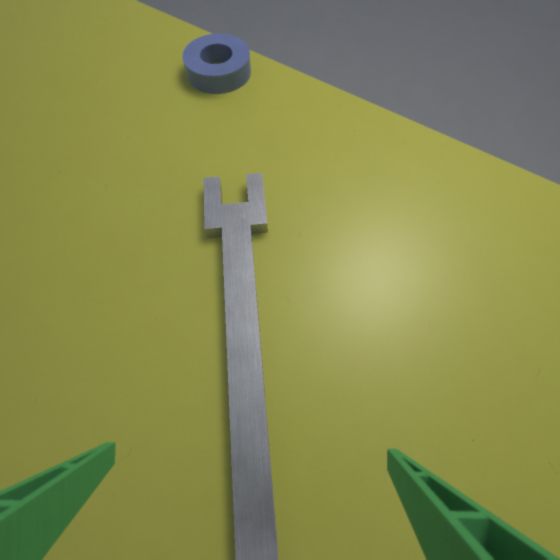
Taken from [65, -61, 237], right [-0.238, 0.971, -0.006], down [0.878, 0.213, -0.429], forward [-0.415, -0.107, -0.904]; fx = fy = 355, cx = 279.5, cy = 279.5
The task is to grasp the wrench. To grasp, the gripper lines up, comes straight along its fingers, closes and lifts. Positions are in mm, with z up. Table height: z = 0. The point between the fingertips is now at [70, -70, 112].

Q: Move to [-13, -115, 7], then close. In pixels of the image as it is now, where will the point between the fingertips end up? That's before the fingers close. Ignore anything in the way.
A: [233, 306]

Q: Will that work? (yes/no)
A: yes
